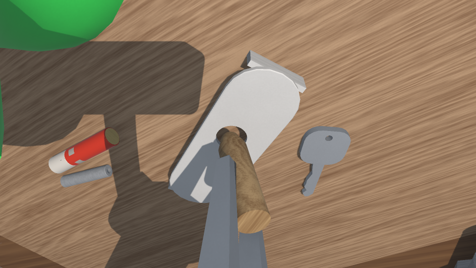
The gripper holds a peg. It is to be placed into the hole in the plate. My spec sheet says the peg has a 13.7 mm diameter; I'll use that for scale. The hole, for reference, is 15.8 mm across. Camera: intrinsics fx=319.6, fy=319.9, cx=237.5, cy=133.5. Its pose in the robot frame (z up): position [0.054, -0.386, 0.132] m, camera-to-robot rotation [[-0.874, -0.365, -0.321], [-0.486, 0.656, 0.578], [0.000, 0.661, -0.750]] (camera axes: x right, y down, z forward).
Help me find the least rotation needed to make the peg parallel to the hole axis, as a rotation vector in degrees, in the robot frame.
[-8, 8, 0]
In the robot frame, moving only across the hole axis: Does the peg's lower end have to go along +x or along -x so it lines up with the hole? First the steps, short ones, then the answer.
Move right ≈ 0.8 mm, along [-0.89, -0.46, 0.00]
Move farther from the camera ≈ 2.0 mm, along [-0.46, 0.89, 0.00]
x: 0.8 × -0.89 + 2.0 × -0.46 = -1.6 mm
So: -x
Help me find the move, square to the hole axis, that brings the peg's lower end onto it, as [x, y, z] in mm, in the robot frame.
[-1.7, 1.4, 0.0]
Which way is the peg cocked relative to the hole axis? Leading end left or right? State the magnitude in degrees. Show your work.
Leading end at (229, 138)
50 mm back along its center line: (252, 220)
If it were straight, that would be at (227, 227)
The difference has a component of 25.0 px right
At about 2.67 px/mm, that's 25.0 / 2.67 = 9.4 mm
Its tail end leans asin(9.4 / 50) = 11° that way, so its leading end points left
So: left, 11 degrees
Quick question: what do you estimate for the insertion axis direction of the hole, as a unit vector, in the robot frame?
[0.00, 0.00, -1.00]
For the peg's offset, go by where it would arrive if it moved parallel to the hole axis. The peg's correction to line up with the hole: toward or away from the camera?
Away
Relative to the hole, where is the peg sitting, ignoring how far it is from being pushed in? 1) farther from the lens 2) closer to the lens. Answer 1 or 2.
2
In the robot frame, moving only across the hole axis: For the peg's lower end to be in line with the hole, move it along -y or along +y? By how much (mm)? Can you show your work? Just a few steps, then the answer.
Move right ≈ 0.8 mm, along [-0.89, -0.46, 0.00]
Move farther from the camera ≈ 2.0 mm, along [-0.46, 0.89, 0.00]
y: 0.8 × -0.46 + 2.0 × 0.89 = 1.4 mm
So: +y, 1.4 mm
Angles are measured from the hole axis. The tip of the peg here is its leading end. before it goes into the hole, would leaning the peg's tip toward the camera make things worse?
no
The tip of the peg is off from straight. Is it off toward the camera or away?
away
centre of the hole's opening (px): (231, 137)
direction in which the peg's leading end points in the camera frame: [-0.19, -0.60, 0.78]
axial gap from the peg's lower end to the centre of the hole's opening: 2.8 mm
